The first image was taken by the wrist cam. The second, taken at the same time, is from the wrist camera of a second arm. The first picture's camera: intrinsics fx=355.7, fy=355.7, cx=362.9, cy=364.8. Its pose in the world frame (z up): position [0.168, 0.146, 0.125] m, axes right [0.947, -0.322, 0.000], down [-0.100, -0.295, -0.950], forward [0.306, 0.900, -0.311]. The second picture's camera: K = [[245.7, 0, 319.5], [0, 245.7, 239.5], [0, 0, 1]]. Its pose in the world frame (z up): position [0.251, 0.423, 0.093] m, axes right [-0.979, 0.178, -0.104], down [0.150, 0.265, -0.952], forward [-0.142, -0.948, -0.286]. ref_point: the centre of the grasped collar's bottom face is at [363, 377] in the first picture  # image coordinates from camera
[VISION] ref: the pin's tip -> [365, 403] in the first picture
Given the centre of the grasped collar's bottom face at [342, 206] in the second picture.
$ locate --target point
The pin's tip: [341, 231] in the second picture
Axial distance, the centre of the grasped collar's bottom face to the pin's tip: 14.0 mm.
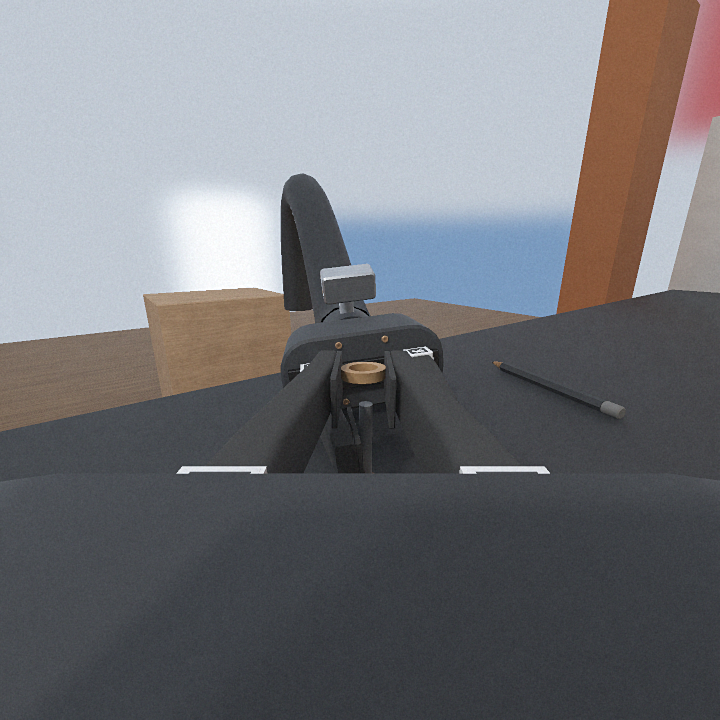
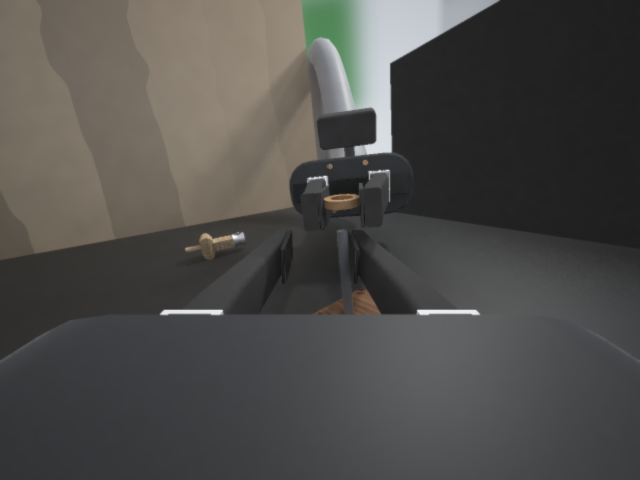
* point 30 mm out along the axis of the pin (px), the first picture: [365, 341]
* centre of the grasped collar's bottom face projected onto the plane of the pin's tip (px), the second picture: [343, 229]
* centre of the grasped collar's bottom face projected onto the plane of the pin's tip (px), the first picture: [363, 406]
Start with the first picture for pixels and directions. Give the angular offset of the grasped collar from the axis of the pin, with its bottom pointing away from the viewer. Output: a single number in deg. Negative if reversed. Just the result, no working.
-3
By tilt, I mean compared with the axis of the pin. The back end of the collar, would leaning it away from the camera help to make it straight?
No
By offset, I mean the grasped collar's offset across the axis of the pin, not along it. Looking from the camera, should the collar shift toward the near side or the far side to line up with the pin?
Far side
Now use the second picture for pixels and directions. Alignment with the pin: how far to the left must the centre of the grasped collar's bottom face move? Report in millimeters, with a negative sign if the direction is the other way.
+1.2
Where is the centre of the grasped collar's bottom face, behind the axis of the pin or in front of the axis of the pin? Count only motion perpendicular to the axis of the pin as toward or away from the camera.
behind
